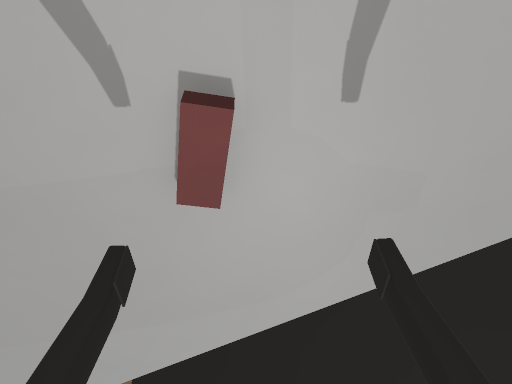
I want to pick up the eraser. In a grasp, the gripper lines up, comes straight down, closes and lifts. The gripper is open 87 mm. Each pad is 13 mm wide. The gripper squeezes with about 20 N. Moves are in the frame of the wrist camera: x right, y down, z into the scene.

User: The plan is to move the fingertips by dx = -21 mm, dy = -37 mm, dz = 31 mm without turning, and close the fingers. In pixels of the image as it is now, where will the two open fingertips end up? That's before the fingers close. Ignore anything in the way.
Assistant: (109, 161) and (302, 157)

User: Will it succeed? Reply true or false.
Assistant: true
